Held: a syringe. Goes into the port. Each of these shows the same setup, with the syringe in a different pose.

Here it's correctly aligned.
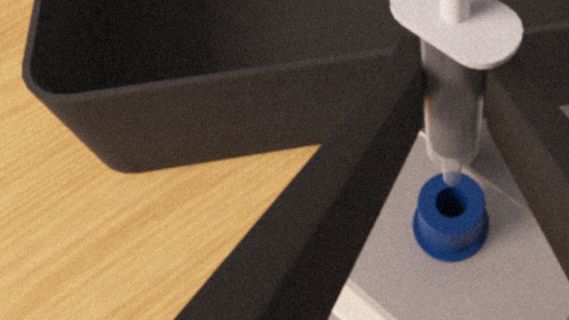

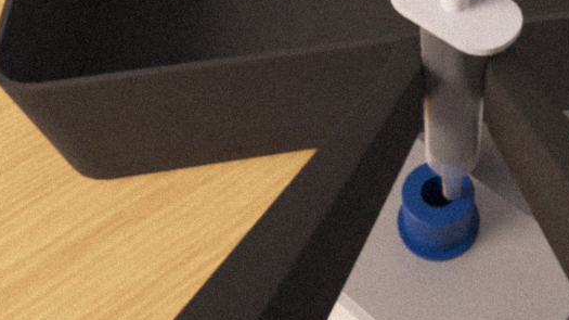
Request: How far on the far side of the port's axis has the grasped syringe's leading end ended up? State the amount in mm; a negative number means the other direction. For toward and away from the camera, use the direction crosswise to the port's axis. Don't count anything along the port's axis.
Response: -1.6

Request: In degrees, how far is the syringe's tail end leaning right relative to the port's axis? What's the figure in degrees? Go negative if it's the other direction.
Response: 0

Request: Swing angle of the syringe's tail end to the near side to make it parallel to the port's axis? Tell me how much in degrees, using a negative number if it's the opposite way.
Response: 0
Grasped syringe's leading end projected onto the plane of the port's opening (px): (451, 197)

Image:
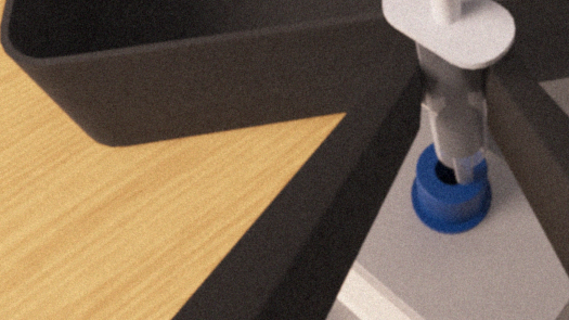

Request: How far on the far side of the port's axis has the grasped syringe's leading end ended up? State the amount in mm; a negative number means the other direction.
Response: -3.2

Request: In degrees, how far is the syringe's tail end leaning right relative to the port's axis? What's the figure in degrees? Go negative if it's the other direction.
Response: -4
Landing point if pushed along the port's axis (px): (464, 180)
